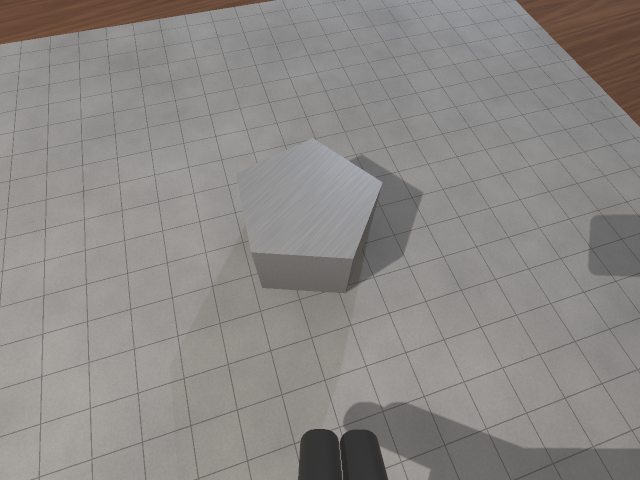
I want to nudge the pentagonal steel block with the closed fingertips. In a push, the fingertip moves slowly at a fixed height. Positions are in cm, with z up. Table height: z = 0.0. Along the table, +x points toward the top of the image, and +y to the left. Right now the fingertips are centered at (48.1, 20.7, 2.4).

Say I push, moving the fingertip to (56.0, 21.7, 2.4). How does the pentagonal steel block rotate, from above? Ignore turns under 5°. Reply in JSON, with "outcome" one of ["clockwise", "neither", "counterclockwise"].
{"outcome": "neither"}
